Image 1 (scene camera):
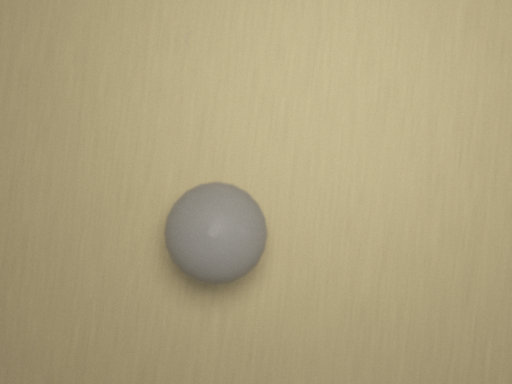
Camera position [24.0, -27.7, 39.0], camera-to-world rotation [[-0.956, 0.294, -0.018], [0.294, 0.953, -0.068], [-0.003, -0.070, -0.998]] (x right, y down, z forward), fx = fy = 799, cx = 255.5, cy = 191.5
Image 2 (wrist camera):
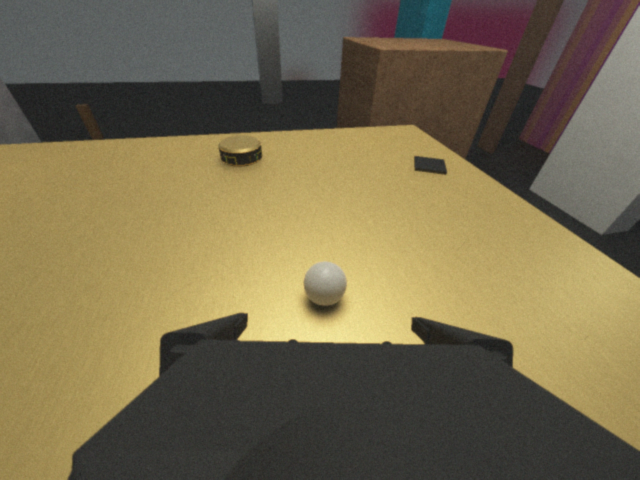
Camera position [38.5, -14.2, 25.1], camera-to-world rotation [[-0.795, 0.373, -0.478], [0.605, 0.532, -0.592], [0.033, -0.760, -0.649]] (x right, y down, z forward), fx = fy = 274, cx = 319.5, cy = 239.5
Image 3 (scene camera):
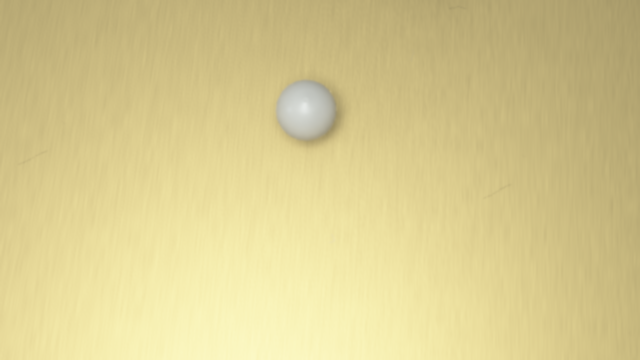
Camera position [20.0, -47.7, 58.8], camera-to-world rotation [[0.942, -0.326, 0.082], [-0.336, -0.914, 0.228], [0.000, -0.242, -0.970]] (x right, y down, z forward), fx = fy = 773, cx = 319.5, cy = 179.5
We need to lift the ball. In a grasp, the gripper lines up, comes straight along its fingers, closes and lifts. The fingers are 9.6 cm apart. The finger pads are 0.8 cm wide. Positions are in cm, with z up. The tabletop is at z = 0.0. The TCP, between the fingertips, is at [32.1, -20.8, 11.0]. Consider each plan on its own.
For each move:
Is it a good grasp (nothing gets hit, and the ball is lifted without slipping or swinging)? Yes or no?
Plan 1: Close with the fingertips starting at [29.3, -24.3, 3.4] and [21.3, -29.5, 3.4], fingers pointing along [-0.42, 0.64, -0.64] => No
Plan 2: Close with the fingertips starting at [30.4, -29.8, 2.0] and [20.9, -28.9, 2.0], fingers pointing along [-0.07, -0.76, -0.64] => Yes
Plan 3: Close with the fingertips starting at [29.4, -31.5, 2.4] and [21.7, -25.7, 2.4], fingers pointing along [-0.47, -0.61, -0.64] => Yes
